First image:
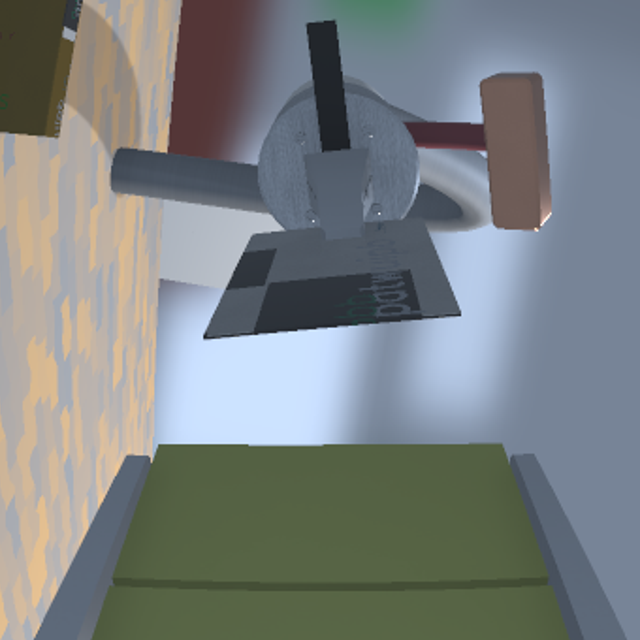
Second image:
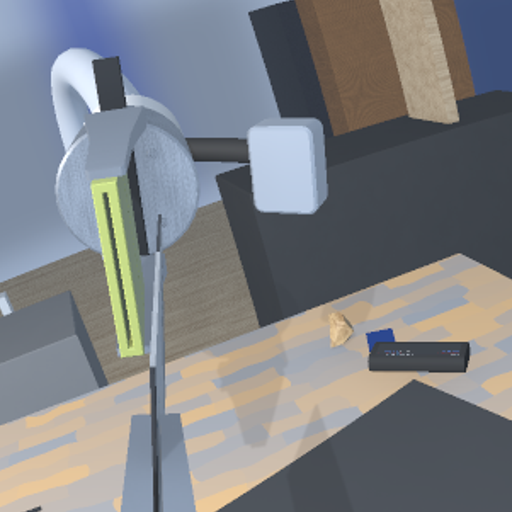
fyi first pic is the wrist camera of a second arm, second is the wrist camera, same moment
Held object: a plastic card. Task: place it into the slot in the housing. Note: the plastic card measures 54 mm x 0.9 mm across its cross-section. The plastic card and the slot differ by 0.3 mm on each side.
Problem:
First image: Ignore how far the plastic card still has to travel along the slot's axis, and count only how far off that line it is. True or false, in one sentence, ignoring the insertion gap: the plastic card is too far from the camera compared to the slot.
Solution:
False, it is not too far from the camera.

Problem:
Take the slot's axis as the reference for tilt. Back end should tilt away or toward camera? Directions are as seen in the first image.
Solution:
toward

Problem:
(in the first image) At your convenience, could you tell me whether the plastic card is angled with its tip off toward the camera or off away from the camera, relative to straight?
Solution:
Toward

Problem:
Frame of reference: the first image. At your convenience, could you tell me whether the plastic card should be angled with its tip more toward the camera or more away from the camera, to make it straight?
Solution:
Away
